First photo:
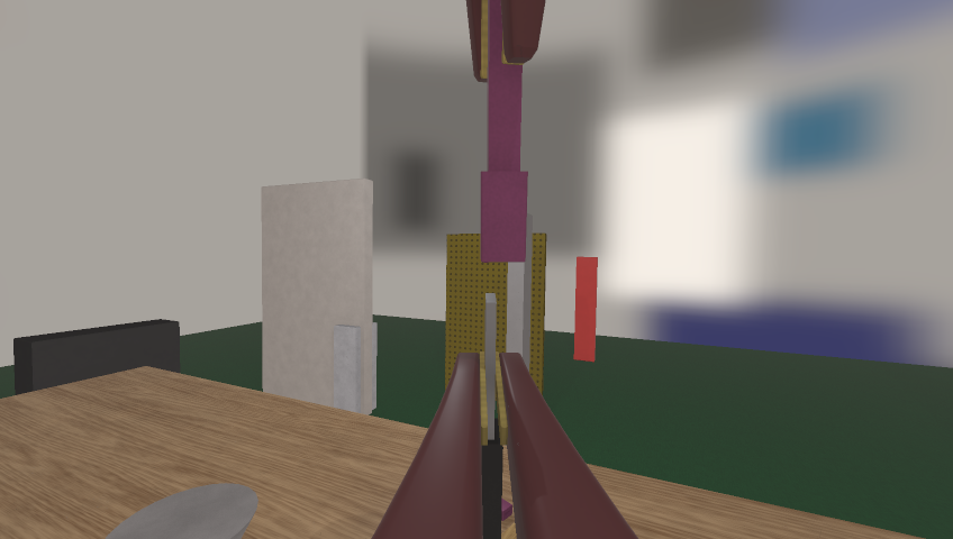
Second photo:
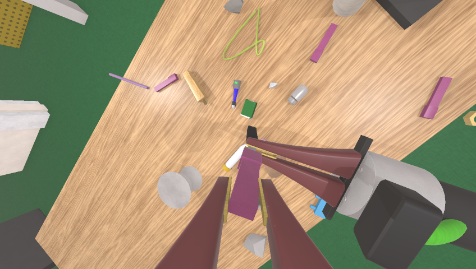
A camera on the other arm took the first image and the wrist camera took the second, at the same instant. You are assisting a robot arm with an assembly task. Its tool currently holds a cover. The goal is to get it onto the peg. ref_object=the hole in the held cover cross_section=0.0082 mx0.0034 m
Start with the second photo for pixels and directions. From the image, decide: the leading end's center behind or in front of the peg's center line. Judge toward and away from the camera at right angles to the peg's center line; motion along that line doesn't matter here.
in front
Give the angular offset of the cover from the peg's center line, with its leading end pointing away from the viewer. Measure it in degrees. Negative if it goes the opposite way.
1.1
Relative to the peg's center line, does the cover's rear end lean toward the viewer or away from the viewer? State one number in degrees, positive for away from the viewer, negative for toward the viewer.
-1.1
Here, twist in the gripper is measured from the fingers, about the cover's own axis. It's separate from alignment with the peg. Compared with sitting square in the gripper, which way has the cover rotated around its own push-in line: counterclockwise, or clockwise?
It has rotated clockwise, by 14.9 degrees.
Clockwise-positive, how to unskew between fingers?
-14.9°
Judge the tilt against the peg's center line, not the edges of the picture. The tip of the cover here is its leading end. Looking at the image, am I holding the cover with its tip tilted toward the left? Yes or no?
No
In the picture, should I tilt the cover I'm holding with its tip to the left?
Yes
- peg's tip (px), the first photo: (490, 297)
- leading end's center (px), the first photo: (501, 256)
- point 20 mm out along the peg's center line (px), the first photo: (491, 225)
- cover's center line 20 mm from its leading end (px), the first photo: (502, 181)
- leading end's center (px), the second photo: (251, 155)
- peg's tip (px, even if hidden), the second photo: (252, 155)
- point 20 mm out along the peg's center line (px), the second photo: (252, 163)
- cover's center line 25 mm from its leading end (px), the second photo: (249, 167)
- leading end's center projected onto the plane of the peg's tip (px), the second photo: (251, 151)
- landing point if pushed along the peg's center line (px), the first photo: (500, 294)
